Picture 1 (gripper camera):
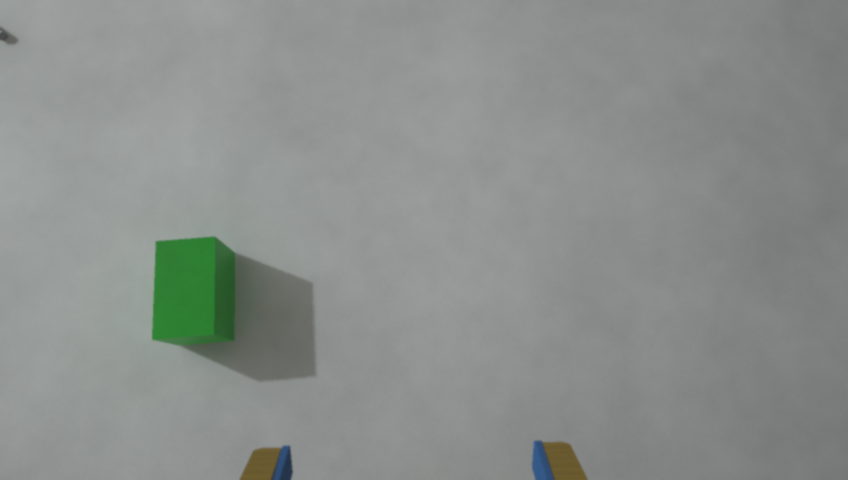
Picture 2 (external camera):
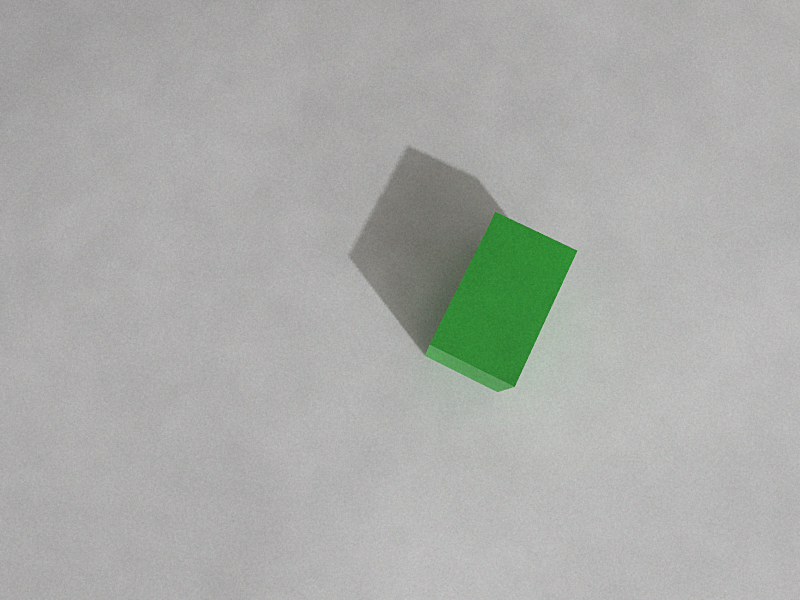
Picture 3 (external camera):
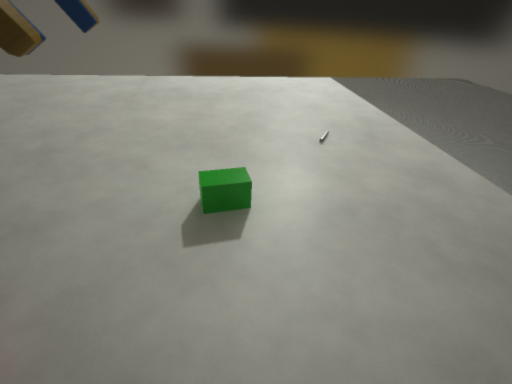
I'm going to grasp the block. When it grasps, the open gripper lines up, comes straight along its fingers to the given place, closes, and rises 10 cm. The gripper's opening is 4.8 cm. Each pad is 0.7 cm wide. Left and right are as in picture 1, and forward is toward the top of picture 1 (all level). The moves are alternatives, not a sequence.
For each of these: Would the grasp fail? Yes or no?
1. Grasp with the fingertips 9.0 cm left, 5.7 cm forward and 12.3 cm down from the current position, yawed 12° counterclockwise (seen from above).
No
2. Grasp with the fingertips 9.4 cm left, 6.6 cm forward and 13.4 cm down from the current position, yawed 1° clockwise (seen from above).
No
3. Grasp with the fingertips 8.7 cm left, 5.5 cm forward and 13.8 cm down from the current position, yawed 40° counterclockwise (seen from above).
Yes
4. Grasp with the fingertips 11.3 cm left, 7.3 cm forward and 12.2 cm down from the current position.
Yes
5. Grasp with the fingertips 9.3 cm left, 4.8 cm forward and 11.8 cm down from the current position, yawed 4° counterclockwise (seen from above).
No
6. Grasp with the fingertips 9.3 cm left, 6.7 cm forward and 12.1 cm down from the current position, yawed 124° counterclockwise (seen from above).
Yes
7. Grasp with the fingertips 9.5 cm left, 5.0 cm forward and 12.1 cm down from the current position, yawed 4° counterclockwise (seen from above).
No
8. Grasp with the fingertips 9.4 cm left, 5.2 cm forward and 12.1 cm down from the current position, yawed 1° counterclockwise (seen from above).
No
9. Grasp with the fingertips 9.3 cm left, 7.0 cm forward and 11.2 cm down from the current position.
Yes
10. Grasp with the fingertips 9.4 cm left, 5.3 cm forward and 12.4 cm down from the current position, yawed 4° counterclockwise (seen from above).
No
